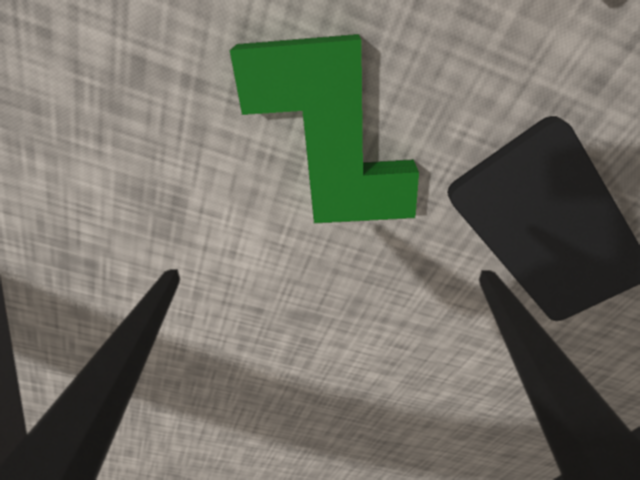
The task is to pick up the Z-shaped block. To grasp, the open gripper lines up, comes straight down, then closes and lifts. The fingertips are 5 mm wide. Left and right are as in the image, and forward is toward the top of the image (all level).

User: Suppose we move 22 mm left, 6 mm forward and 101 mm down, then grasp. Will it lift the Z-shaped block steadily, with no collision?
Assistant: Yes.

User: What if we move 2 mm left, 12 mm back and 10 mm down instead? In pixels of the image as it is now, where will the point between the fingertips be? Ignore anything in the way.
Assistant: (321, 281)

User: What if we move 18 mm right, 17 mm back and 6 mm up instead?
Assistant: (387, 332)
